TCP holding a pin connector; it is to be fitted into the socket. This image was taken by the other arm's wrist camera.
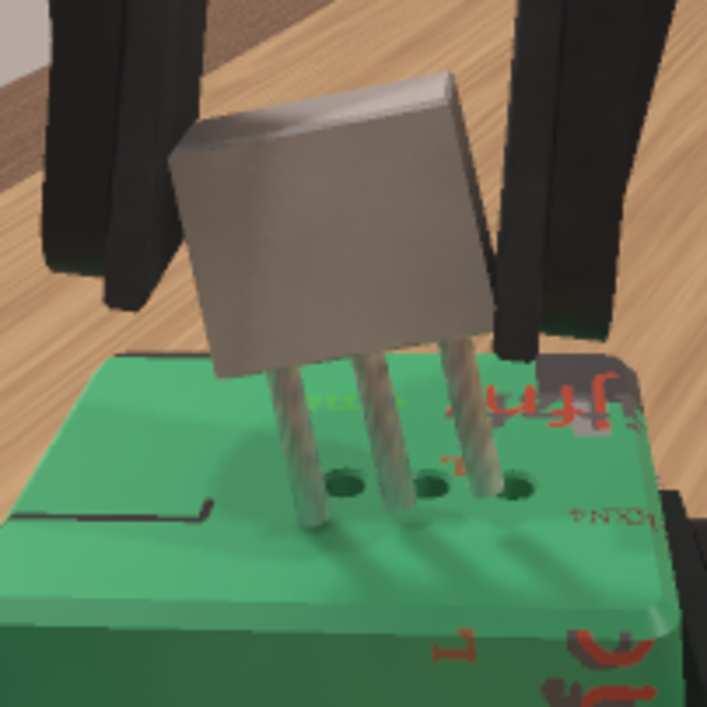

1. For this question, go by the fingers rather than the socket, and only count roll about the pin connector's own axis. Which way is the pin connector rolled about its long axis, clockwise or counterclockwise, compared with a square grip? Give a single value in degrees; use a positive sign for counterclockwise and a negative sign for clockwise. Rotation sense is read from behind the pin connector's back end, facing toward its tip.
0.0
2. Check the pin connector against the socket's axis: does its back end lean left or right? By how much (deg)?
10.1 degrees left
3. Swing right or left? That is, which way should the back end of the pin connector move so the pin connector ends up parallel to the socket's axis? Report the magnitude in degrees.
10.1 degrees right
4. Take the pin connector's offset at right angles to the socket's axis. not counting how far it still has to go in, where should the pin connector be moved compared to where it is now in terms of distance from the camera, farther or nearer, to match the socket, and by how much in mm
farther, 4.1 mm
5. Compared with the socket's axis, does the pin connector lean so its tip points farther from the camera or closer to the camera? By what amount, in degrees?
1.0 degrees closer
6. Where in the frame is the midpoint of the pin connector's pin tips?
(400, 502)
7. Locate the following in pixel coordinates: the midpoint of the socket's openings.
(427, 483)
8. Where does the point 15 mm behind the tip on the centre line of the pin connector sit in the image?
(343, 245)
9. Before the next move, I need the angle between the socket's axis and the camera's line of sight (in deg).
61.0
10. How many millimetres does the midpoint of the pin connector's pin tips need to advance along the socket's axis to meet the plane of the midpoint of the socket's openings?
1.2 mm
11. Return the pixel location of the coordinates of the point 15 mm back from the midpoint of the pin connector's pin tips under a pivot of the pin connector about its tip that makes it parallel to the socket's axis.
(388, 240)
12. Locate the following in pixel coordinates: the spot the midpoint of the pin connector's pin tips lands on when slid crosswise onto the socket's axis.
(426, 463)
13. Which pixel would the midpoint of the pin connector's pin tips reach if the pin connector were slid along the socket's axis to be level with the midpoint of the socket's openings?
(401, 524)
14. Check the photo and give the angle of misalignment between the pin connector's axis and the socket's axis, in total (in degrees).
10.1
